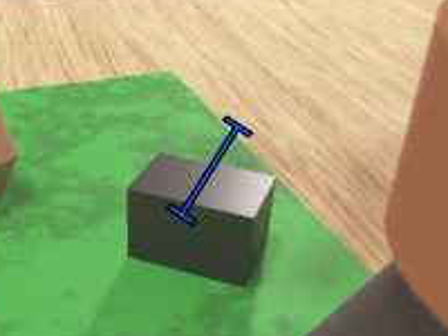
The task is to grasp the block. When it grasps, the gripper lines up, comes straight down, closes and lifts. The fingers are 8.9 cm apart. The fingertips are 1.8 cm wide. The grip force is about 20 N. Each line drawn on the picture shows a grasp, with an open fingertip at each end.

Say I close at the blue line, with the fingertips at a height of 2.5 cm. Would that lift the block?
No
